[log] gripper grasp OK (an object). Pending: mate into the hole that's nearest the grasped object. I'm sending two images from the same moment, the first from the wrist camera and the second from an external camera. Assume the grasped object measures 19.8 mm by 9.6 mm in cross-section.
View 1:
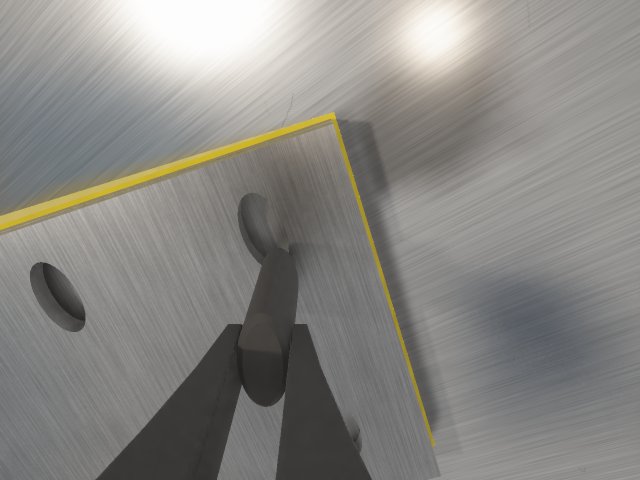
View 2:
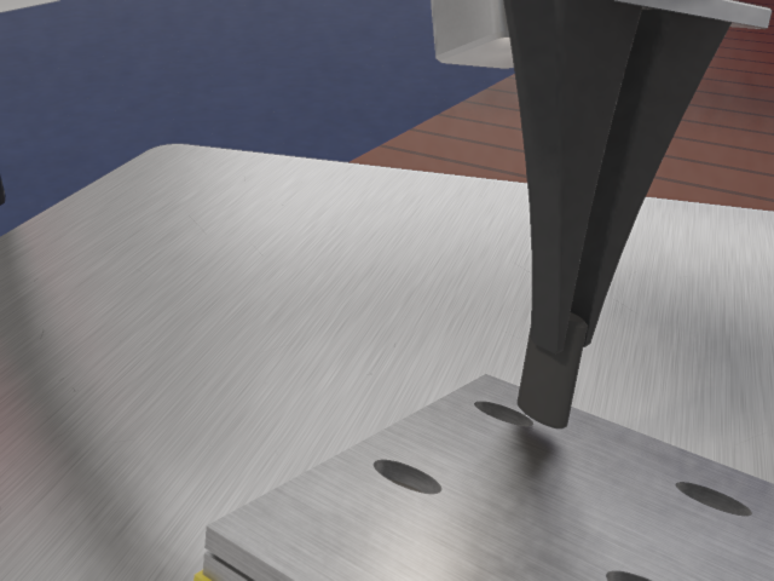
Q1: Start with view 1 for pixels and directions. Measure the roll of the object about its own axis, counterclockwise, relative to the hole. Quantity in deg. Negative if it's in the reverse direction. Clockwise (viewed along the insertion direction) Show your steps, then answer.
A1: Across its tip, its midline runs from (265, 282) to (293, 282)
Matched to the hole, that would run from (266, 286) to (293, 278)
So it's rolled about 18° clockwise
Final answer: -18
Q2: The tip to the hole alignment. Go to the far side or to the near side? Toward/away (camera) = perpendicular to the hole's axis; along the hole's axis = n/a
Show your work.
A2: View 1: tip at (279, 282), hole at (263, 232)
View 2: tip at (540, 417), hole at (503, 413)
Let g be the gap along the axis, d the offset away from view 1's camera, and s the offset to the right in view 1
s ≈ 6.3 mm
In view 1 it looks 11.0 mm out along the axis: 0.34 g + 0.94 d - 0.08 s = 11.0
In view 2 it looks 1.4 mm out along the axis: 0.91 g - 0.33 d + 0.25 s = 1.4
Solving: g = 3.8 mm, d = 10.9 mm
Final answer: Near side
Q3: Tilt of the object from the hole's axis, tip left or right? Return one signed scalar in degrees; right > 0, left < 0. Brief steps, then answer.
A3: Tip at (279, 282)
30 mm back along its center line: (266, 350)
If it were straight, that would be at (270, 351)
The difference has a component of 4.3 px left
At about 5.34 px/mm, that's 4.3 / 5.34 = 0.8 mm
Its tail end leans asin(0.8 / 30) = 2° that way, so its tip points right
Final answer: 2
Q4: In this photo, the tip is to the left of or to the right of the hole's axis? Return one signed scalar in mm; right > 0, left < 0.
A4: 6.3
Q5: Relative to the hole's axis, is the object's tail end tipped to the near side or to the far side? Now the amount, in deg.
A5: 0°
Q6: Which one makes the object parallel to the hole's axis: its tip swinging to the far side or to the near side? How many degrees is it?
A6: 0°
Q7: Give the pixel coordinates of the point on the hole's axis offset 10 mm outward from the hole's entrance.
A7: (259, 246)
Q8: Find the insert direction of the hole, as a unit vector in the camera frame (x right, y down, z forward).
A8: [-0.03, -0.34, 0.94]
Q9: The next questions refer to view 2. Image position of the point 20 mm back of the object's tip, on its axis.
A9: (552, 358)
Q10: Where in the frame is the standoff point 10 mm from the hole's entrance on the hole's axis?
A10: (509, 385)
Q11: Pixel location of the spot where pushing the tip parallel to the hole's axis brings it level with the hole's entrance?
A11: (538, 427)
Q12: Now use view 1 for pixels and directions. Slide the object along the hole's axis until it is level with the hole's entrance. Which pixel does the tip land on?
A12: (280, 276)
